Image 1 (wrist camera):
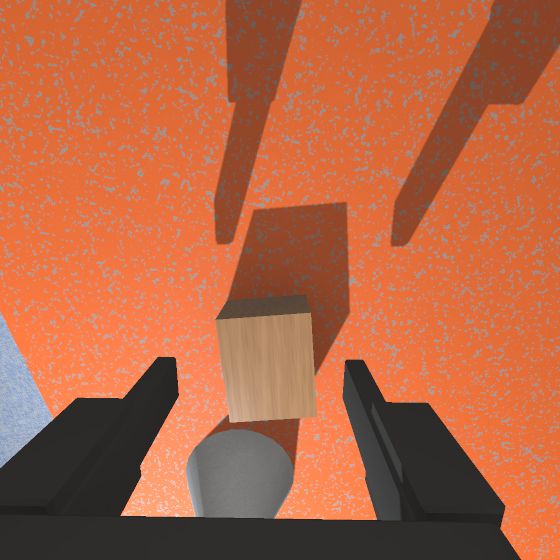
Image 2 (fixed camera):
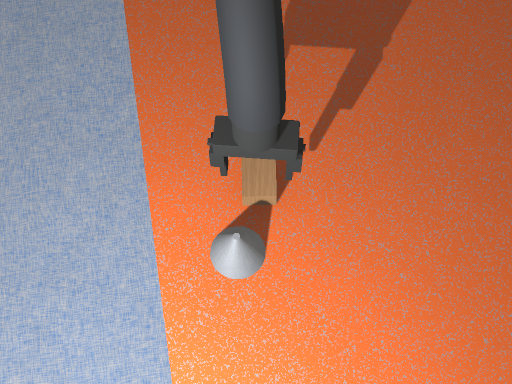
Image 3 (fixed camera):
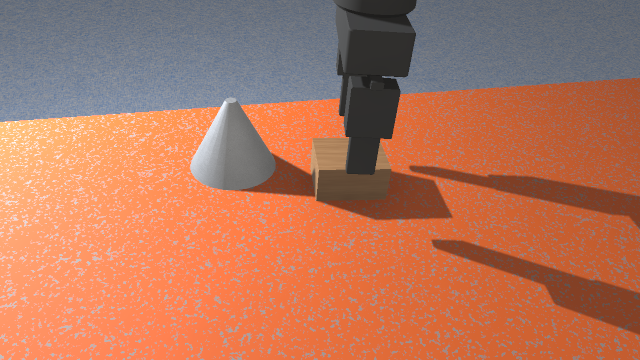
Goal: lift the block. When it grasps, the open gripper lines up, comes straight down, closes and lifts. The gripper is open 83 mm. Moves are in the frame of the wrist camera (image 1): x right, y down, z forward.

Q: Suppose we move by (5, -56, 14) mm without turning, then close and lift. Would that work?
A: No

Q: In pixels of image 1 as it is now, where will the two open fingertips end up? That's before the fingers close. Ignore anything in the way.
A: (197, 267) and (347, 268)
